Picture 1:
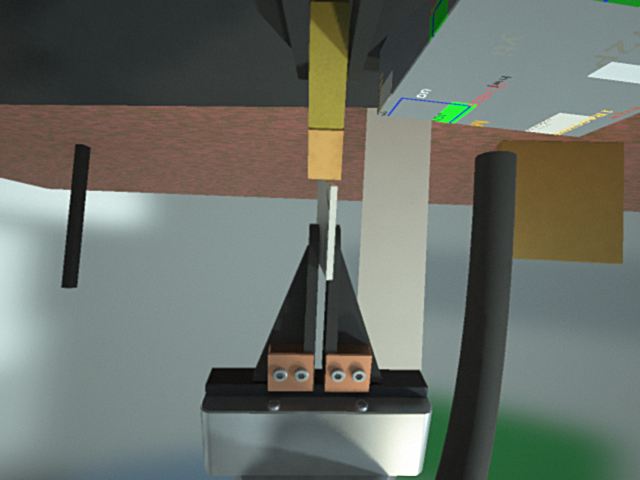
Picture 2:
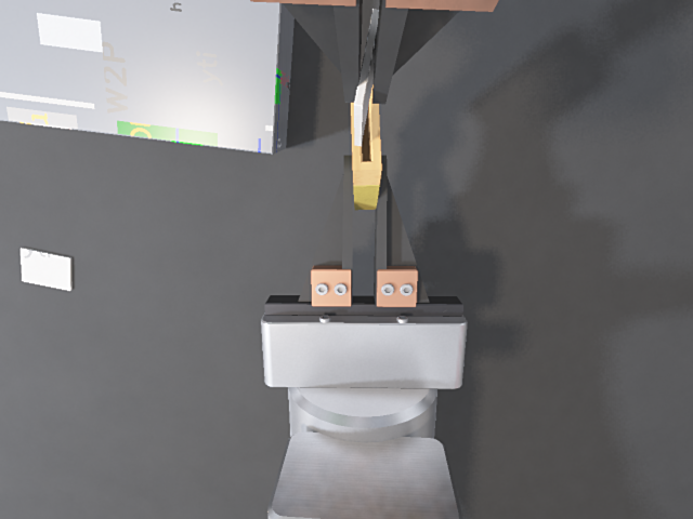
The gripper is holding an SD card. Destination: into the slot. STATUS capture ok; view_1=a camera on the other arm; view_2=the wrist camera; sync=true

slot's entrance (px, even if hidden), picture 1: (326, 165)
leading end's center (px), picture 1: (327, 180)
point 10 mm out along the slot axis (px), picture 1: (325, 193)
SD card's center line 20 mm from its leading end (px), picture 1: (324, 235)
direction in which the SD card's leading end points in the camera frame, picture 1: [0.04, -0.95, -0.29]
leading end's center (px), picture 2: (364, 109)
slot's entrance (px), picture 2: (365, 126)
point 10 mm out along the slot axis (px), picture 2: (366, 109)
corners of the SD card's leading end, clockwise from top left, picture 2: (368, 73), (374, 74), (360, 146), (354, 145)
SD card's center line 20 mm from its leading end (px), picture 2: (366, 80)
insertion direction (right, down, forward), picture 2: [0.03, 0.18, 0.98]
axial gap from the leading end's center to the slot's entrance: 6 mm
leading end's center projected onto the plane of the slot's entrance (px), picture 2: (364, 119)
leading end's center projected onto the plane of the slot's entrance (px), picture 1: (327, 163)
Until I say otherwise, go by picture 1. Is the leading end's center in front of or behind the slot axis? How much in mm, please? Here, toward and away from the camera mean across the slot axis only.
behind, 2 mm
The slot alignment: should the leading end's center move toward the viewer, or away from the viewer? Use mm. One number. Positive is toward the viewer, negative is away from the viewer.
2
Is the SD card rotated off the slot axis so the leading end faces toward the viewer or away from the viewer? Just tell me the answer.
away
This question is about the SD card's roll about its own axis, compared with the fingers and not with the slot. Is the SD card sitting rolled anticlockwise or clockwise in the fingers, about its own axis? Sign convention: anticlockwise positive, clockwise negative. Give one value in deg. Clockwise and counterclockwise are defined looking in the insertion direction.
-8
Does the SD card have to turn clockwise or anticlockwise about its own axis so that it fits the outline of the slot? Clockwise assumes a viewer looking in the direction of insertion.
anticlockwise
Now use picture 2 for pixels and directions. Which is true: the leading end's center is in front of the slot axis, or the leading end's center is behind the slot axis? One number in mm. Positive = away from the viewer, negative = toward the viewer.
2
